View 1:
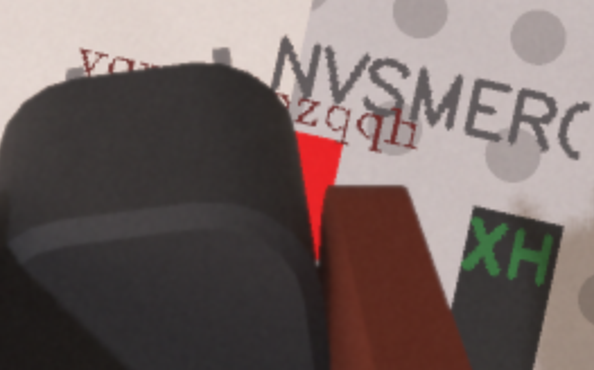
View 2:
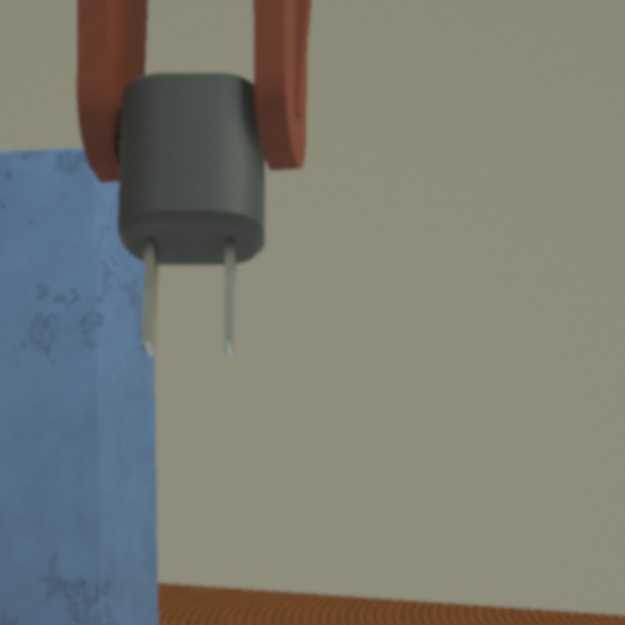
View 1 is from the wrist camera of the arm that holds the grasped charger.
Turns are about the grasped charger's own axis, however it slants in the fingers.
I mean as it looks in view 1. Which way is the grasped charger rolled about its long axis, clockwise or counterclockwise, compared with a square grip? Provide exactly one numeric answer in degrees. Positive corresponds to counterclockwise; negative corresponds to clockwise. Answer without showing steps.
+8
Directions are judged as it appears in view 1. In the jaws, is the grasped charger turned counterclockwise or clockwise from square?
counterclockwise
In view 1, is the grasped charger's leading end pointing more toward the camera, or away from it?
away
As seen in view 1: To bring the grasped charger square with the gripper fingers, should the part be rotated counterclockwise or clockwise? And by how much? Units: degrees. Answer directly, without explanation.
8° clockwise
